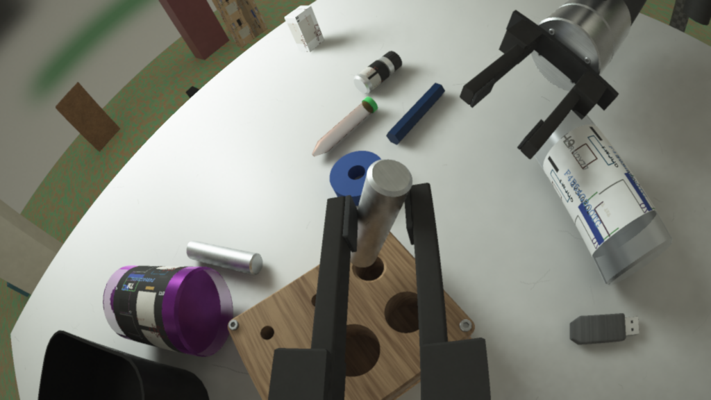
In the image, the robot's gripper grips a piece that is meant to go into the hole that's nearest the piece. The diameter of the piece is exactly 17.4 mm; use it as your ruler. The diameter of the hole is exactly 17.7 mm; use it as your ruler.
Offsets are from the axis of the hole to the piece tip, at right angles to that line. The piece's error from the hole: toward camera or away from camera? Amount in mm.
Away from camera, 2 mm.
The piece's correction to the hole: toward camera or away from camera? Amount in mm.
Toward camera, 2 mm.
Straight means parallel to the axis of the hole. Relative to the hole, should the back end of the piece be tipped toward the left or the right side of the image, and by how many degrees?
Toward the left side, 14 degrees
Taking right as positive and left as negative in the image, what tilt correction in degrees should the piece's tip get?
14°
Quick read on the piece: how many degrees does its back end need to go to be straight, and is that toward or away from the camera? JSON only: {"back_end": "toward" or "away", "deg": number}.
{"back_end": "away", "deg": 9}
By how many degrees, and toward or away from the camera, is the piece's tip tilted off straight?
9 degrees, away from the camera.
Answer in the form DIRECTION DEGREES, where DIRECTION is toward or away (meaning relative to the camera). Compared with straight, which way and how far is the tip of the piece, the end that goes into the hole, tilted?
away 9
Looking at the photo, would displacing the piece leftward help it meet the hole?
No
